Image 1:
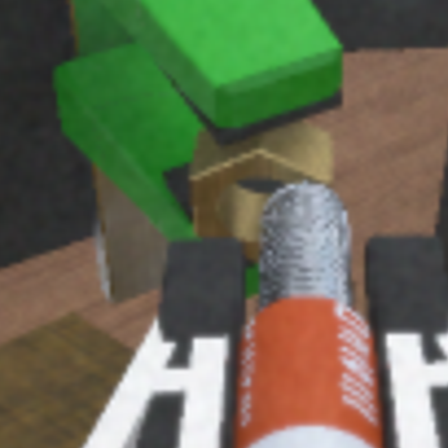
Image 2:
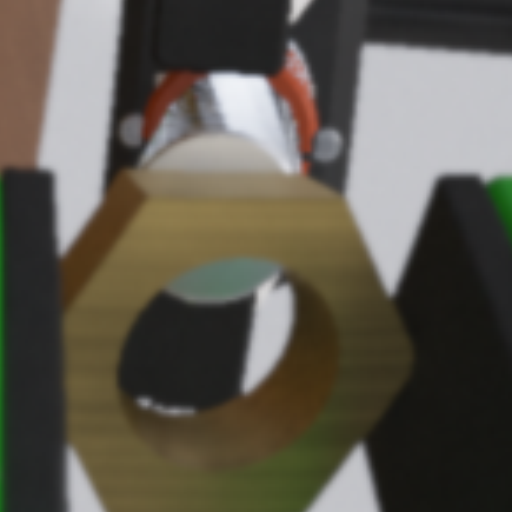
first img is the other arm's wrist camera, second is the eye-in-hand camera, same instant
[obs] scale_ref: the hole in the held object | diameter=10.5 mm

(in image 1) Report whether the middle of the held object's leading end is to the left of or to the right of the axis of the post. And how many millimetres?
Left, 5 mm

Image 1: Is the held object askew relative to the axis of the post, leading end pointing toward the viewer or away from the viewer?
Away

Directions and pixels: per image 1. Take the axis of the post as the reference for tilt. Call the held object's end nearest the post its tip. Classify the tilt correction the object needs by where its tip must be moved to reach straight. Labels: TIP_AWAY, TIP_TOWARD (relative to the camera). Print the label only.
TIP_TOWARD
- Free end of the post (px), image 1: (304, 218)
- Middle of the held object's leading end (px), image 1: (261, 210)
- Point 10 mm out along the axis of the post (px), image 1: (303, 178)
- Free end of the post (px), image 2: (213, 218)
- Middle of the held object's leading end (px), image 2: (194, 319)
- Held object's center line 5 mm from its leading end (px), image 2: (214, 346)
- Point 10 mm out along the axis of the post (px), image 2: (204, 266)
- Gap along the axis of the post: 2 mm
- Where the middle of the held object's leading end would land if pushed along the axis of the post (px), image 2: (197, 306)
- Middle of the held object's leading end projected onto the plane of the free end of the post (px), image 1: (260, 220)
